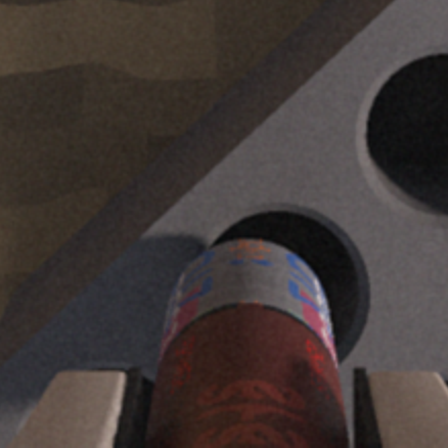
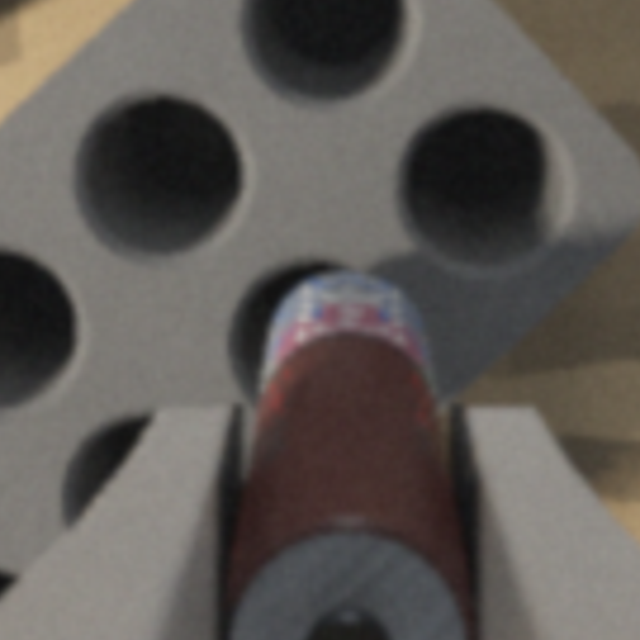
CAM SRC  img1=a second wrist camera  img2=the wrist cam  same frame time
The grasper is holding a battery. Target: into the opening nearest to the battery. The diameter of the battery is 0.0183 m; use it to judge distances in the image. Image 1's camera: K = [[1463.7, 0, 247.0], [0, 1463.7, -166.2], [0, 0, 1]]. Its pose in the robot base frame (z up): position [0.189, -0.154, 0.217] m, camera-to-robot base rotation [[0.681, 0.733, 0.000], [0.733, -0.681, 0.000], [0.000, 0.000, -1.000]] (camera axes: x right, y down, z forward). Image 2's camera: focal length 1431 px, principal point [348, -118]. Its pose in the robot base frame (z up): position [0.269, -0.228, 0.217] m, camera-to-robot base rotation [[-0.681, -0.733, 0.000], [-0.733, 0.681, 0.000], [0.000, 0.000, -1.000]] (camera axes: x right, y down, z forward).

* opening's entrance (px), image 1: [277, 295]
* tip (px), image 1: [247, 319]
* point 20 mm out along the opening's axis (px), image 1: [281, 356]
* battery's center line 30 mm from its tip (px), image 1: [247, 426]
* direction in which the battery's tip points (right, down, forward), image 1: [0.00, 0.00, 1.00]
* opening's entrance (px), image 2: [318, 344]
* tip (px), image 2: [348, 349]
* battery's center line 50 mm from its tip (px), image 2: [348, 551]
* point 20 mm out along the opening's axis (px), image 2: [314, 405]
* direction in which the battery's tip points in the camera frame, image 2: [0.00, 0.00, 1.00]
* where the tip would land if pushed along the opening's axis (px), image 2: [348, 335]
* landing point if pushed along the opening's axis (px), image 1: [247, 304]

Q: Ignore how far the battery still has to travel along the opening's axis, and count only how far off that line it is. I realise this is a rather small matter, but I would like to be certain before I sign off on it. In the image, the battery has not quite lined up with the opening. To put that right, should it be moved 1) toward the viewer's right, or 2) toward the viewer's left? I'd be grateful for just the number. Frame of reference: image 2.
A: 2

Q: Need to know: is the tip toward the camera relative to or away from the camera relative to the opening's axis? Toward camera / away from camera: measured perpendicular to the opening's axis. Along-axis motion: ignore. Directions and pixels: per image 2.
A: toward
